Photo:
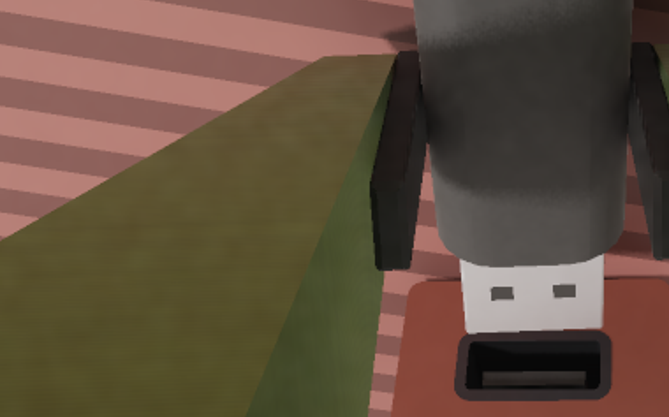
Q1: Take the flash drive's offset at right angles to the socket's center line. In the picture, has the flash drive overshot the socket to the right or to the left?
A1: It has overshot to the right.

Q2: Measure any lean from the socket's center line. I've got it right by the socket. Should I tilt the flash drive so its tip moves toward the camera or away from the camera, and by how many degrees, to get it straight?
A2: Tip away from the camera, 4°

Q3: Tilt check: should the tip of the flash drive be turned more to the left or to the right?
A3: right

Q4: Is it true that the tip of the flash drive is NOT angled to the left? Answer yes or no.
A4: no

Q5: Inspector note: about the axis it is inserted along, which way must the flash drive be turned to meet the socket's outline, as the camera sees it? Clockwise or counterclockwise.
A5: clockwise

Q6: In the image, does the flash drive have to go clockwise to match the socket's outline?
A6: Yes.

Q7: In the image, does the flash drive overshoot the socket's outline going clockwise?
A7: No.
